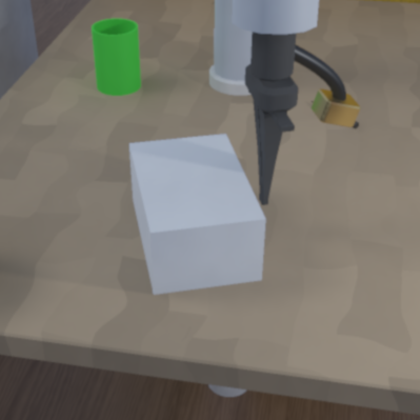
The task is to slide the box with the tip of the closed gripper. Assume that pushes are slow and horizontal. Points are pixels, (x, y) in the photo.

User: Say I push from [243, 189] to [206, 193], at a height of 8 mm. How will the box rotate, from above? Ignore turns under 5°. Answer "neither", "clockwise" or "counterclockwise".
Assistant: counterclockwise
